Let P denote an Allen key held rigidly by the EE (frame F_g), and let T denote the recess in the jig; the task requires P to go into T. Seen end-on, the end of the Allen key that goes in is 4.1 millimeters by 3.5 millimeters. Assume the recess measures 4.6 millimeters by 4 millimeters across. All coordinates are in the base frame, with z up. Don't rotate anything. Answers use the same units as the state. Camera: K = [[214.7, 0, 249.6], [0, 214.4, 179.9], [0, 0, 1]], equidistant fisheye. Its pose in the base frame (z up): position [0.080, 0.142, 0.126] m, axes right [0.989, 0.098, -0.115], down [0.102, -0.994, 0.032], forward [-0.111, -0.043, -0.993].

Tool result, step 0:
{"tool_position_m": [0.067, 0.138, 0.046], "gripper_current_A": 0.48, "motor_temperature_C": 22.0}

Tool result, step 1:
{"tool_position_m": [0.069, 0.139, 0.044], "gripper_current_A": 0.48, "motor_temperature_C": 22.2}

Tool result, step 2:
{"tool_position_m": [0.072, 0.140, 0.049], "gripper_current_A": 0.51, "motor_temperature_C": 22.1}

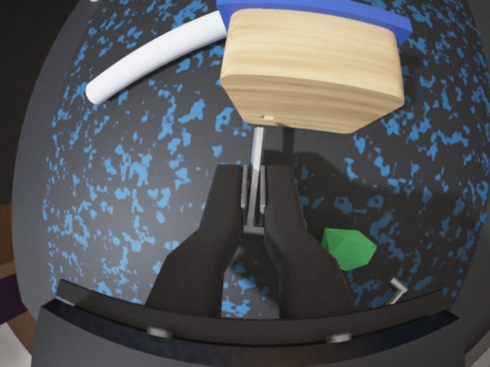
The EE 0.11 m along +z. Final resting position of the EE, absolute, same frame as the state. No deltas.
[0.072, 0.140, 0.159]
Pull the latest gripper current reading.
0.51 A
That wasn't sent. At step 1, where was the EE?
[0.069, 0.139, 0.044]
